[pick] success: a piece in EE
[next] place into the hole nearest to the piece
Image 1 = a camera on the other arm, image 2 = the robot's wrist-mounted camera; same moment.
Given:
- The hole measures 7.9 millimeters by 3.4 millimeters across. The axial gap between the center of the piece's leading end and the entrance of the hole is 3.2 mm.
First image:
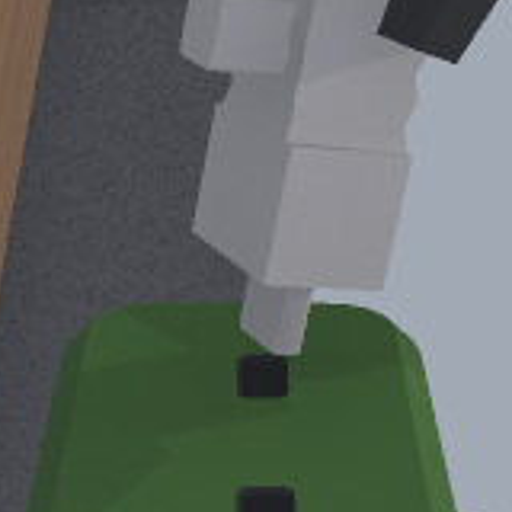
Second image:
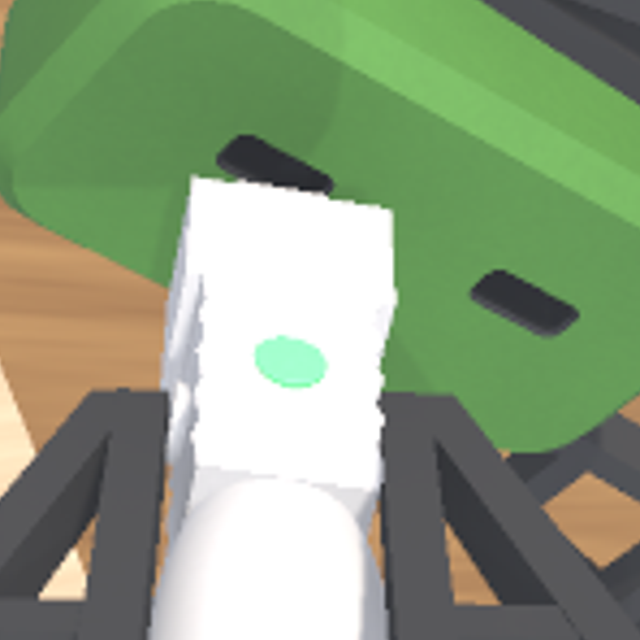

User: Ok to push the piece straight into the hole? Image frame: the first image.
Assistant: No. Swing the piece's back end 11 degrees left and 6 degrees to the near side, pivoting on its leading end. Twist it 25 degrees clockwise, as seen from its back end. Then slide it straight in.

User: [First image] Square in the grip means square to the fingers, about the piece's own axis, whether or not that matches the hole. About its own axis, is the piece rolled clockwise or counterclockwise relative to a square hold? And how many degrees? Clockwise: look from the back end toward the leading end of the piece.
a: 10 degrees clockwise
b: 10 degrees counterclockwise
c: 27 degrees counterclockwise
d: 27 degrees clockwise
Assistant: a

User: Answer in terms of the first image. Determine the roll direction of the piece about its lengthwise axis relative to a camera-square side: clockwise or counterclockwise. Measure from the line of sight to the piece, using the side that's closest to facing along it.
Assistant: counterclockwise

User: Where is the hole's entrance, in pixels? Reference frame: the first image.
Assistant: (262, 376)

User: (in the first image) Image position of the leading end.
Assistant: (268, 340)

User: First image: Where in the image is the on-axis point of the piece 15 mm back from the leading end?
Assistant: (305, 162)

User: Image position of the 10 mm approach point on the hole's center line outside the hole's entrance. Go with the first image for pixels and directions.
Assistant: (263, 261)

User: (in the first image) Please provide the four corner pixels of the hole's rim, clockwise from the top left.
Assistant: (241, 356), (282, 356), (284, 396), (241, 396)

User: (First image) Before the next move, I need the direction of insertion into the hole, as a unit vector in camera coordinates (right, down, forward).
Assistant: [0.00, 0.92, 0.39]

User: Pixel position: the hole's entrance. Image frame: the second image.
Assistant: (275, 172)

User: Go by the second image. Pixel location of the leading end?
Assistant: (278, 201)

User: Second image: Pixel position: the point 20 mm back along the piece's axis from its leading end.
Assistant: (275, 375)

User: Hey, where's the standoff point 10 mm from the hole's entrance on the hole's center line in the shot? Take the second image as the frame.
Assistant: (270, 276)

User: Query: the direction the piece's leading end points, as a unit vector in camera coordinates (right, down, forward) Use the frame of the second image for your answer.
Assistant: [-0.01, -0.52, 0.85]

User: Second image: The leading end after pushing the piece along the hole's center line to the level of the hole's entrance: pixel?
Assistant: (279, 169)

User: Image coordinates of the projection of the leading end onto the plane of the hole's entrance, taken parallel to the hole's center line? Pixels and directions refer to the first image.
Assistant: (268, 376)
